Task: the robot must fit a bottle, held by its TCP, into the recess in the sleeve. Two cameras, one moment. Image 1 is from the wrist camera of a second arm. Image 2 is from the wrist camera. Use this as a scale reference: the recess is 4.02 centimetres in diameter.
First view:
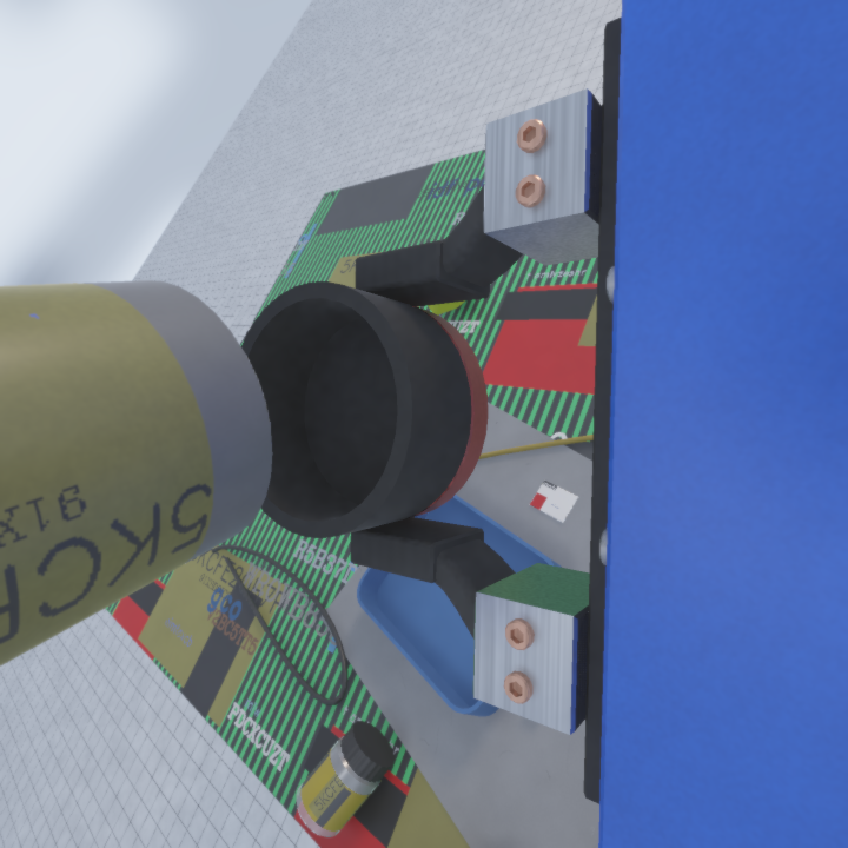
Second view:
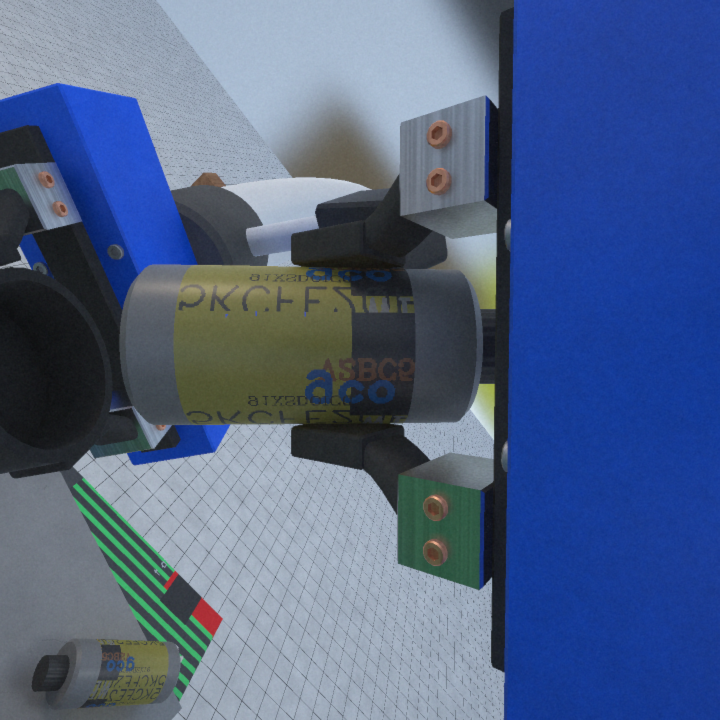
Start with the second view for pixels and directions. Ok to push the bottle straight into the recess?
Not yet. Swing the bottle's back end 13° up in the image and 8° toward the camera, pivoting on its leading end. Move the bottle 1 mm toward the camera. Then slide it straight in.

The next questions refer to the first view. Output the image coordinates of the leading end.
(184, 414)

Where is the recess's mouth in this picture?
(308, 410)

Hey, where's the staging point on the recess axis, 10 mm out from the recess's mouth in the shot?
(263, 409)

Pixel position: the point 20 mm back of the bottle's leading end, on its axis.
(31, 458)

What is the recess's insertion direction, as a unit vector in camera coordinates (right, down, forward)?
[0.56, -0.01, 0.83]

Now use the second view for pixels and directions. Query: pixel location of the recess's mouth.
(48, 364)

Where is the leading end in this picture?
(150, 345)

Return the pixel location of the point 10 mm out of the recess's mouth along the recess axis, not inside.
(87, 356)

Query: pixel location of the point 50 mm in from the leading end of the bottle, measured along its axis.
(364, 346)

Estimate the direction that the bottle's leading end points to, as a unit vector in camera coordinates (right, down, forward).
[-1.00, 0.00, -0.08]

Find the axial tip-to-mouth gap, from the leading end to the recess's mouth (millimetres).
25 mm

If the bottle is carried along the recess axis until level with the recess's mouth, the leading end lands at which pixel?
(53, 366)

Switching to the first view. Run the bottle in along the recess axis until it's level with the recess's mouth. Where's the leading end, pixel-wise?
(312, 415)
